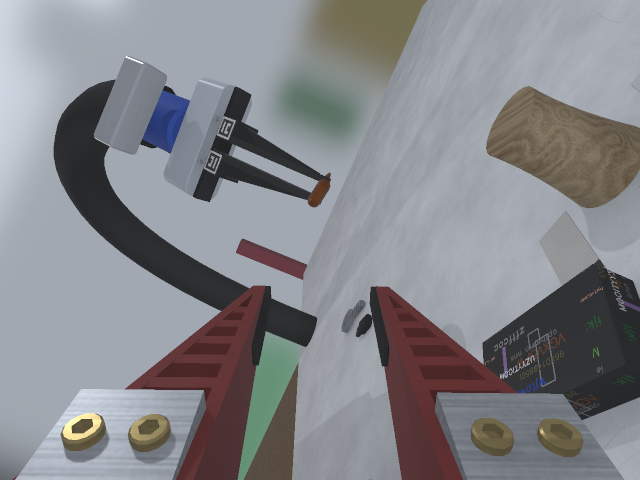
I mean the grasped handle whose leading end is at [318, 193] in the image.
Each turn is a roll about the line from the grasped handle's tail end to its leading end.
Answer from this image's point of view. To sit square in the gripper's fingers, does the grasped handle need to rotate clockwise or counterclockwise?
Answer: Counterclockwise
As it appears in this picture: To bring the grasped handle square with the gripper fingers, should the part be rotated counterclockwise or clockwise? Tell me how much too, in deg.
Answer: 10° counterclockwise
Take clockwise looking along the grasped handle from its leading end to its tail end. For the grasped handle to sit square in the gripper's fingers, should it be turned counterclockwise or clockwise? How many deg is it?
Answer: 10° counterclockwise
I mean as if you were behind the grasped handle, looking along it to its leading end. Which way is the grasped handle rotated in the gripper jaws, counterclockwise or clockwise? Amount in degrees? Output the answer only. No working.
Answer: 10° counterclockwise
